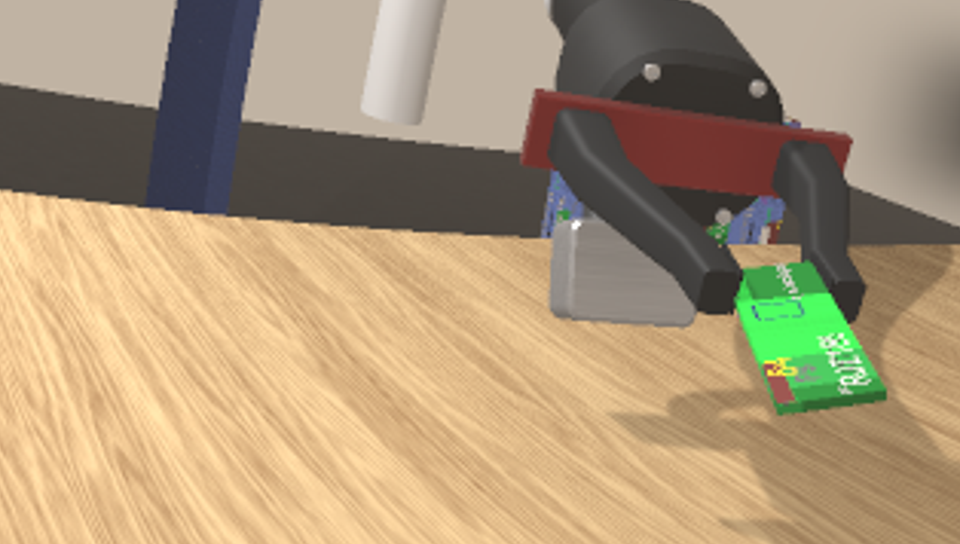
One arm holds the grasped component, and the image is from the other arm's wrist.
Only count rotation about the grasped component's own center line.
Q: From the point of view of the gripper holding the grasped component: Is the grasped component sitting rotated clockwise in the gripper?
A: Yes
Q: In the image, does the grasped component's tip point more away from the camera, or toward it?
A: Toward
